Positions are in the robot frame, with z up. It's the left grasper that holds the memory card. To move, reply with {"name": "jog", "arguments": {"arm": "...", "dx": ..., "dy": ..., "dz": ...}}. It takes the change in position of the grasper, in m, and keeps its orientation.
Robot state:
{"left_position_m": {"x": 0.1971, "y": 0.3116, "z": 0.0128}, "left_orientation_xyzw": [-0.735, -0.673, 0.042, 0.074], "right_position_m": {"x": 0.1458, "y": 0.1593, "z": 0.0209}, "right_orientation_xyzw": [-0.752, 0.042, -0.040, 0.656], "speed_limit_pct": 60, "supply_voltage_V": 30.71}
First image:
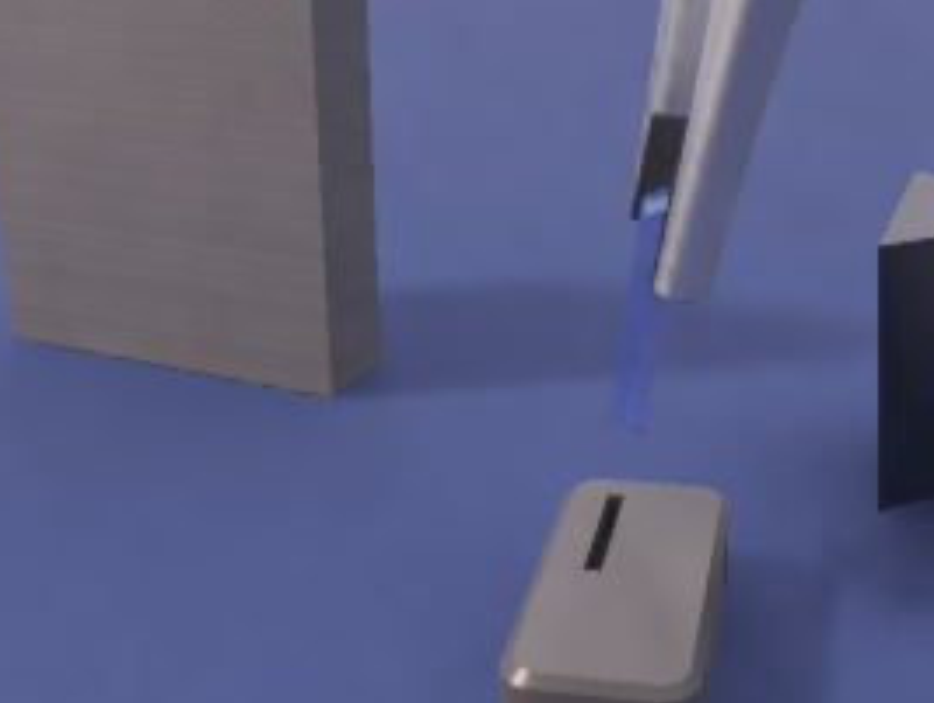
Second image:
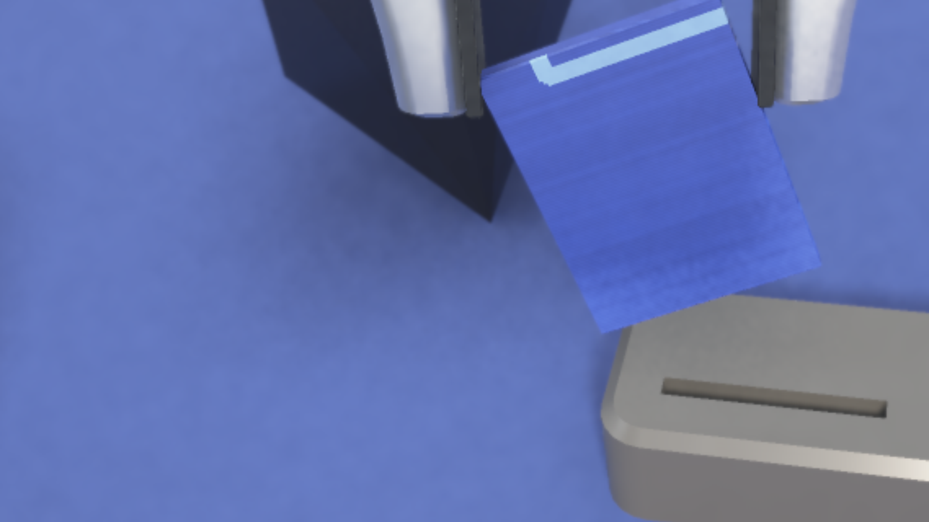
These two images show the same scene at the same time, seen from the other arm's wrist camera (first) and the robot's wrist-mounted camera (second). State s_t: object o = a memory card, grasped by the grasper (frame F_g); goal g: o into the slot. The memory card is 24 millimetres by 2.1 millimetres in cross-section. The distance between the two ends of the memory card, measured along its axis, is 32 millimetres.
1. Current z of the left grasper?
0.0128 m
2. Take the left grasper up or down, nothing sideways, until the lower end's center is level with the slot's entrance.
{"name": "jog", "arguments": {"arm": "left", "dx": 0.0000, "dy": 0.0000, "dz": -0.0132}}
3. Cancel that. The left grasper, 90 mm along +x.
{"name": "jog", "arguments": {"arm": "left", "dx": 0.0900, "dy": 0.0000, "dz": 0.0000}}
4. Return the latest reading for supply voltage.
30.71 V
